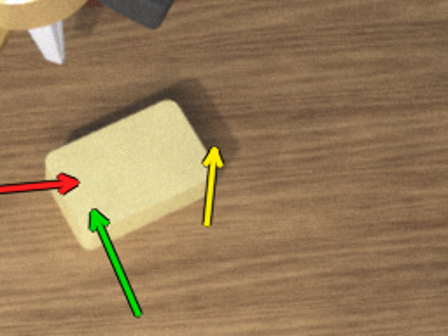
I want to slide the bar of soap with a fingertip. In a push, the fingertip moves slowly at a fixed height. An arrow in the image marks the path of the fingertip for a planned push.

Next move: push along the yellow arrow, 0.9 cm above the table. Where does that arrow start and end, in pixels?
From [206, 224] to [214, 150]

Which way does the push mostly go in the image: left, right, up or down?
up

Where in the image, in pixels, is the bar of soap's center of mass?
[129, 174]

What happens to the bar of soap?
It slides, and turns counterclockwise by about 25° (seen from above).
